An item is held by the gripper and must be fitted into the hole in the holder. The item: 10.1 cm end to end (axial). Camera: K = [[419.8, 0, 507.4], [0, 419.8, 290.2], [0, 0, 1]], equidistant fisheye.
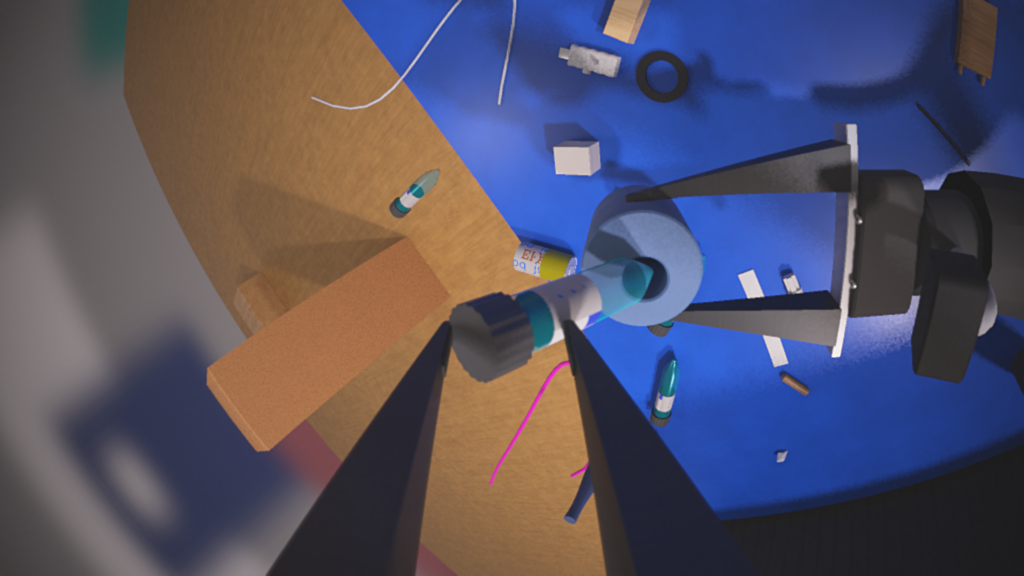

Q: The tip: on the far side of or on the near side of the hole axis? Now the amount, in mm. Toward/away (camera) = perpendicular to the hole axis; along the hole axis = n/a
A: 4.7 mm to the near side

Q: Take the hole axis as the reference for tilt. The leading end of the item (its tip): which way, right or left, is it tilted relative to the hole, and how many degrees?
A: Right, 33.1°

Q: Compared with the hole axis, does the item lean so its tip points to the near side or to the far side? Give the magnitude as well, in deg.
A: 12.0° to the far side

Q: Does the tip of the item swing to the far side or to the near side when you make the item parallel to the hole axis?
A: Near side

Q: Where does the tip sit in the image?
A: [648, 271]

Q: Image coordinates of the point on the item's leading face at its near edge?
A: [648, 266]

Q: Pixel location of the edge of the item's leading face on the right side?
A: [652, 271]

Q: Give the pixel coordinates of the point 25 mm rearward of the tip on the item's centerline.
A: [617, 284]

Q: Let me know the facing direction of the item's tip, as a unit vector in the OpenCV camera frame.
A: [0.76, -0.25, 0.60]

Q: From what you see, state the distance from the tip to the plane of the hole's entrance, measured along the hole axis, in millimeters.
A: 2.1

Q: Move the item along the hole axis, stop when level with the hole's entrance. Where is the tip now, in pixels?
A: [648, 269]

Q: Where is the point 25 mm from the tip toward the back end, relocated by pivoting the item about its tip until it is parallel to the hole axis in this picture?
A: [651, 294]
